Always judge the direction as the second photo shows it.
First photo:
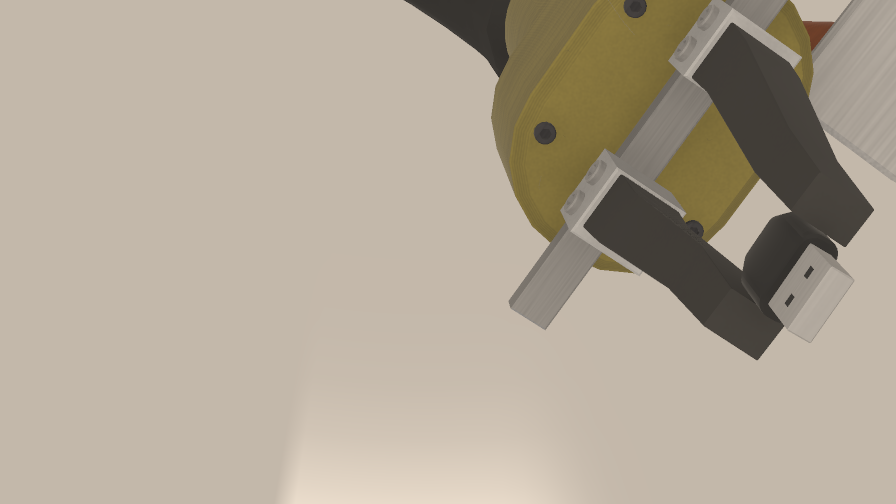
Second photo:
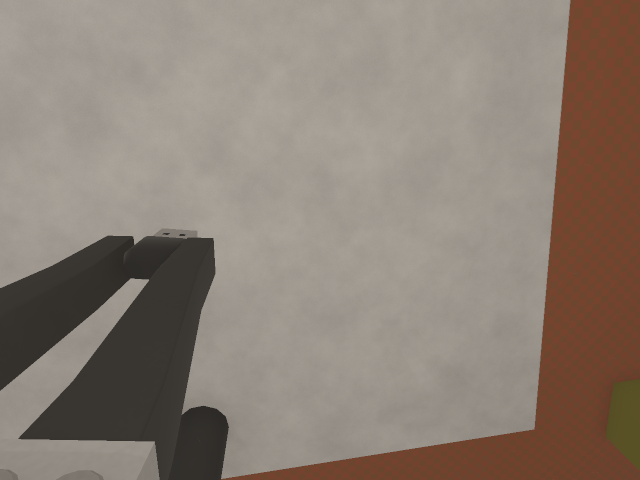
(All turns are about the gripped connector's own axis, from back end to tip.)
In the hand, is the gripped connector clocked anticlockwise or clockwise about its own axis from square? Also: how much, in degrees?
clockwise, 3°
